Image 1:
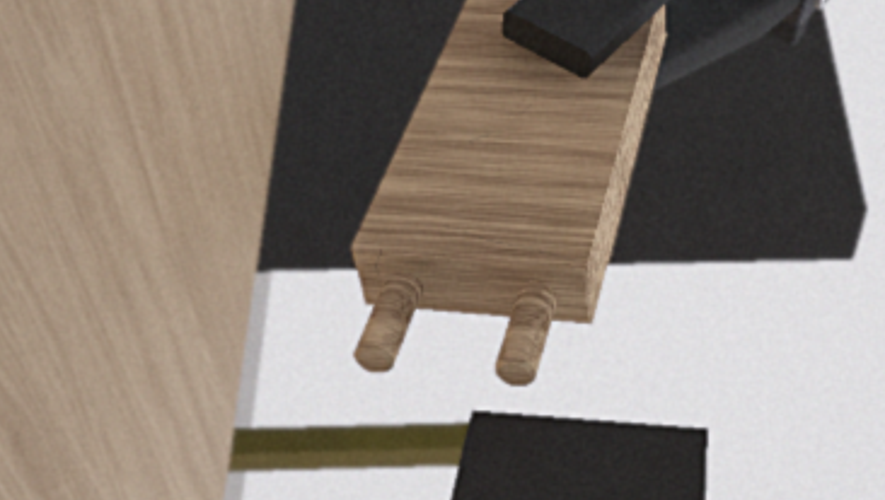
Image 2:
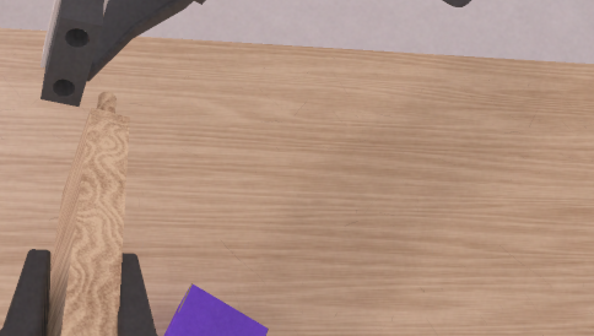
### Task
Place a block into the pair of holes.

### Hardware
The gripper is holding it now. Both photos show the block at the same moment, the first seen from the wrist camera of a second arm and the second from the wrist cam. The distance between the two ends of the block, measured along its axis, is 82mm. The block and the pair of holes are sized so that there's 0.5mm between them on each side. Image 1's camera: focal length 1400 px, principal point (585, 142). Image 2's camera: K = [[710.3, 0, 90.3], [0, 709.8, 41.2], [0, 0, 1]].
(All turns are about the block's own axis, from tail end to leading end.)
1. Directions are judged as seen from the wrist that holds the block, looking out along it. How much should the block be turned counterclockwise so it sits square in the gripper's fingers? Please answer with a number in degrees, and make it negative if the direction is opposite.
13

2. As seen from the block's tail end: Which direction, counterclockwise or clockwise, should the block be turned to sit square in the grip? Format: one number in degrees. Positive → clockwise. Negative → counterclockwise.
-13

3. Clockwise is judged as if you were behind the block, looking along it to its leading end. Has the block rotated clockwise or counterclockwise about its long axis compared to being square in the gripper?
Clockwise
